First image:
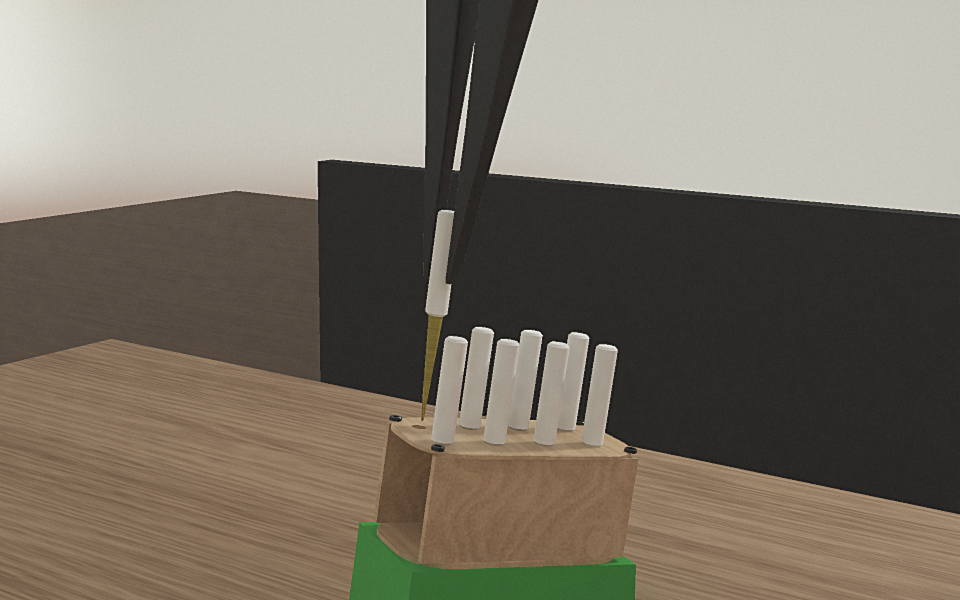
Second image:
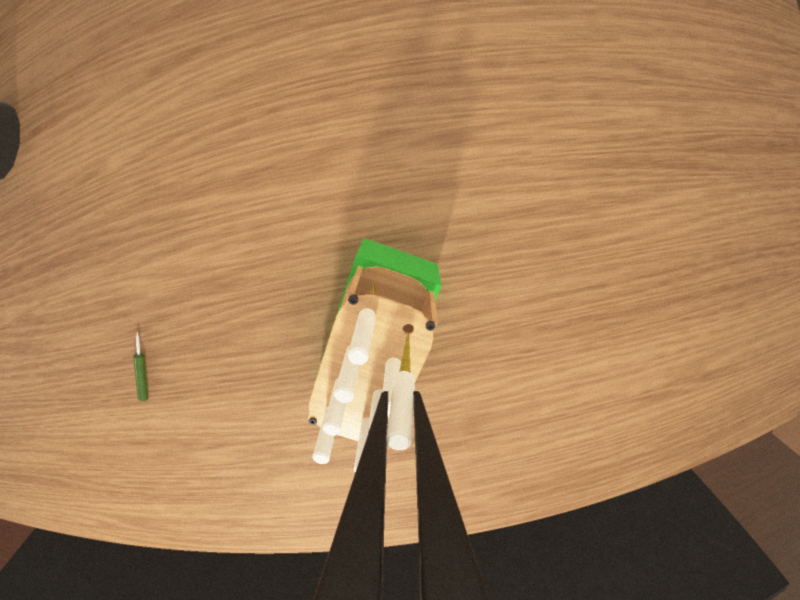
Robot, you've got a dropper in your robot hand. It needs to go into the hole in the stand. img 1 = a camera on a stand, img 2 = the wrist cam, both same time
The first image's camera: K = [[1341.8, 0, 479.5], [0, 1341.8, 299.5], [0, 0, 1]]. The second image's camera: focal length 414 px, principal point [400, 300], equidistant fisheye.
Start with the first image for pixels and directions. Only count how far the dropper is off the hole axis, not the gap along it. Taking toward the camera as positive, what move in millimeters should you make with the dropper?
0.9 mm
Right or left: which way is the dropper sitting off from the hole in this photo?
right
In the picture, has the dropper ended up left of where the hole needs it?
No
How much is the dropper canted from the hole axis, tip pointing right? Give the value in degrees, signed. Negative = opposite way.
0.3
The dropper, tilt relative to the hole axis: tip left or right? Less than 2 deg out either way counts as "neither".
neither
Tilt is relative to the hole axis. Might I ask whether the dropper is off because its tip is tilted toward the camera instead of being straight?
No
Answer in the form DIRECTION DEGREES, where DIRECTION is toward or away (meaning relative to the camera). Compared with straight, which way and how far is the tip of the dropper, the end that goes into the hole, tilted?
away 2.7
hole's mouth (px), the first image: [418, 426]
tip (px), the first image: [422, 420]
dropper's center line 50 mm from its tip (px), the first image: [438, 296]
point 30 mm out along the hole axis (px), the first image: [429, 352]
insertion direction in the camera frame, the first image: [-0.14, 0.98, 0.14]
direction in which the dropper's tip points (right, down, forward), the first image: [-0.13, 0.97, 0.19]
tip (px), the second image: [408, 333]
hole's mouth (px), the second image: [408, 329]
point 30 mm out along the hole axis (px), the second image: [407, 360]
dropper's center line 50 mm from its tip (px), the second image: [403, 388]
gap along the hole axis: 2.5 mm
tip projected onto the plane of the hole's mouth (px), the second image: [408, 331]
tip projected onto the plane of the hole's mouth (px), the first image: [421, 426]
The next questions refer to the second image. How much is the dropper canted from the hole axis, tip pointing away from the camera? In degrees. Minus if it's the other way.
2.2
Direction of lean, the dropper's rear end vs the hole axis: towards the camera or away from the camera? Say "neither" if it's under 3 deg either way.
neither
